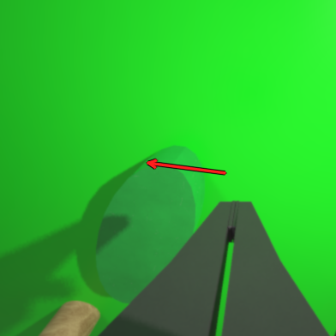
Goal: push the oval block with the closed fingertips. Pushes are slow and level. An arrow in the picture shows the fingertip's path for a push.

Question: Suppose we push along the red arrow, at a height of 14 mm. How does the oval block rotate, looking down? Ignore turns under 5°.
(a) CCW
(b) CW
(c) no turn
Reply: a
